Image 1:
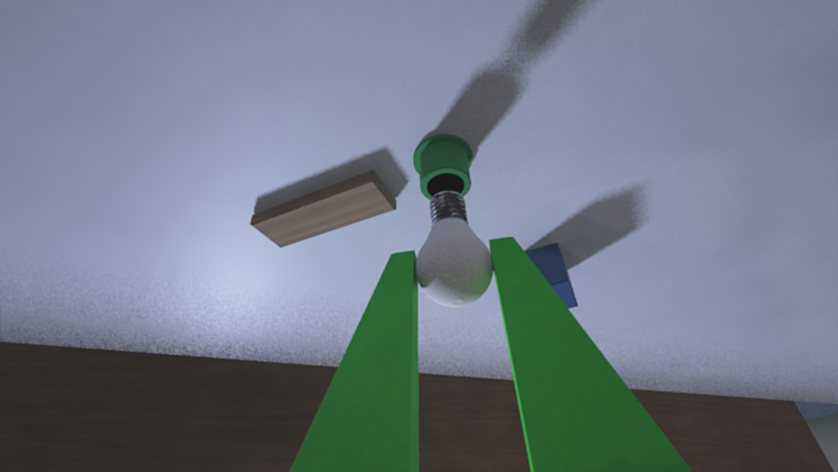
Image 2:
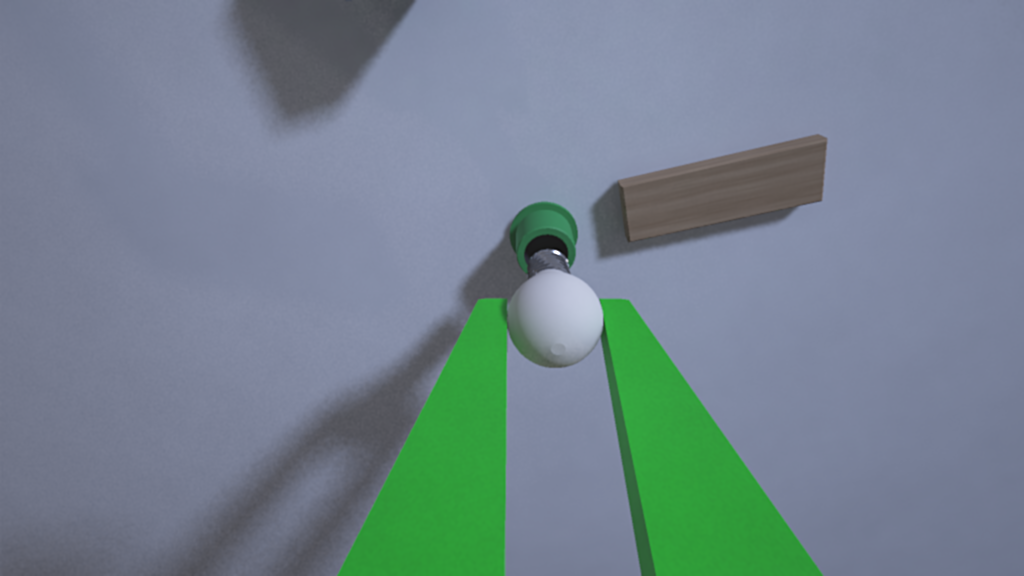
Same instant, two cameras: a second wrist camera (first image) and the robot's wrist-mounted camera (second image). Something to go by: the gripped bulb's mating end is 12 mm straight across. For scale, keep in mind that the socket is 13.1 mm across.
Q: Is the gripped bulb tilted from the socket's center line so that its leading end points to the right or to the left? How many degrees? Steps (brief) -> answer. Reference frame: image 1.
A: Leading end at (447, 202)
30 mm back along its center line: (455, 279)
If it were straight, that would be at (455, 280)
The difference has a component of 0.1 px to the right
At about 3.49 px/mm, that's 0.1 / 3.49 = 0.0 mm
Its tail end leans asin(0.0 / 30) = 0° that way
Answer: 0°
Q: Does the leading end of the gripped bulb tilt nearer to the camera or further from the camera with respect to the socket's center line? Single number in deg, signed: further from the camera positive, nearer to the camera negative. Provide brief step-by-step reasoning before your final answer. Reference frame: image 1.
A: If it were straight, the gripped bulb would be seen about 48° from end-on
It's seen about 48° from end-on
Its tail end leans 48 - 48 = 0°
Answer: 0
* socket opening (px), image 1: (445, 186)
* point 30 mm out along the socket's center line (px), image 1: (453, 259)
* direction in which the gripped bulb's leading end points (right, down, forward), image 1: [-0.04, -0.80, 0.60]
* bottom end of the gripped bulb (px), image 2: (547, 267)
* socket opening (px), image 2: (546, 254)
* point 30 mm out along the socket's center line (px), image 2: (553, 310)
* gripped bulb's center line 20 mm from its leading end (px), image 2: (552, 306)
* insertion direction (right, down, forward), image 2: [0.00, -0.51, 0.86]
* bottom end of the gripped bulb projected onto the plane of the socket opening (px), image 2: (546, 255)
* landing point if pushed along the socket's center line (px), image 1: (445, 186)
